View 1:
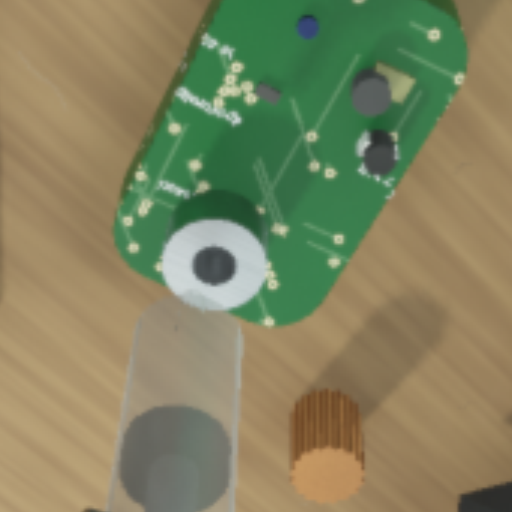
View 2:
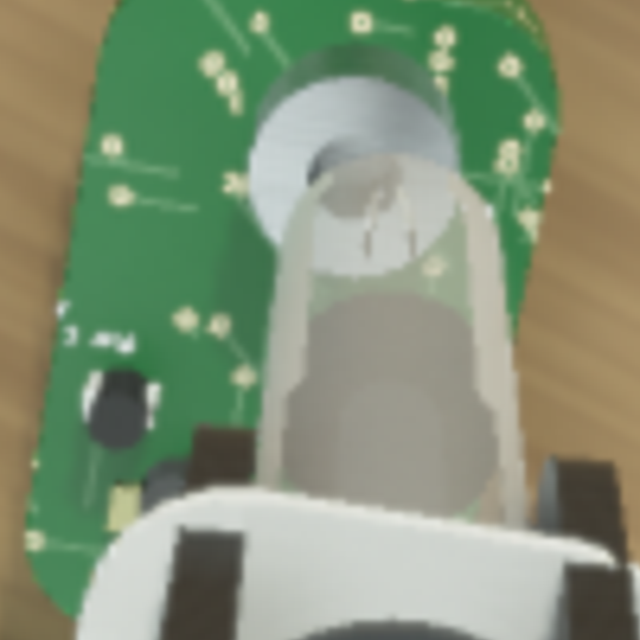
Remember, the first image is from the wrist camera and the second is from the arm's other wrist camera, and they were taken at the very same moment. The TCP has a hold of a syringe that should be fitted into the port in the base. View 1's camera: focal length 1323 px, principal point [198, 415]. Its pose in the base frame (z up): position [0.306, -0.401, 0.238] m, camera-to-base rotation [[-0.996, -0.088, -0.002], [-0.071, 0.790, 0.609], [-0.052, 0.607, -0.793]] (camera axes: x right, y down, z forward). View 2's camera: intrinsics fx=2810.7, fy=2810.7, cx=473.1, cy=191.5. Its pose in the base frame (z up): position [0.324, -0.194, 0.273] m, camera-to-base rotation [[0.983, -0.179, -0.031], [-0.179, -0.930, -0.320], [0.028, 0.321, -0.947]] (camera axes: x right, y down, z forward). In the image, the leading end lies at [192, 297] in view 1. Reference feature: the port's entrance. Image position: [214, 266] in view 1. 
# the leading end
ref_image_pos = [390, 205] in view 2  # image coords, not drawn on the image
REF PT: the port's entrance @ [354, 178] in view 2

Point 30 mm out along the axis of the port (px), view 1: [206, 359]
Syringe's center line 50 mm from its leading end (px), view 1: [173, 477]
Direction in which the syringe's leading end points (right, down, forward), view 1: [0.05, -0.61, 0.79]
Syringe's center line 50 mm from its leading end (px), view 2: [389, 433]
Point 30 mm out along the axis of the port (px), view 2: [349, 294]
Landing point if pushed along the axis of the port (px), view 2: [390, 167]
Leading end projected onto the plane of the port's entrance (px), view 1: [195, 266]
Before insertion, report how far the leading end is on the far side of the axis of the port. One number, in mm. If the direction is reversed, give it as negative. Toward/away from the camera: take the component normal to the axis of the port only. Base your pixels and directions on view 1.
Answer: 0.4
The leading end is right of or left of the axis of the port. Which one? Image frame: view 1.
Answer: Left
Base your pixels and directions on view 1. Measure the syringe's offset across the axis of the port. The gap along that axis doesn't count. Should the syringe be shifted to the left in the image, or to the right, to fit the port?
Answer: It should be shifted to the right.
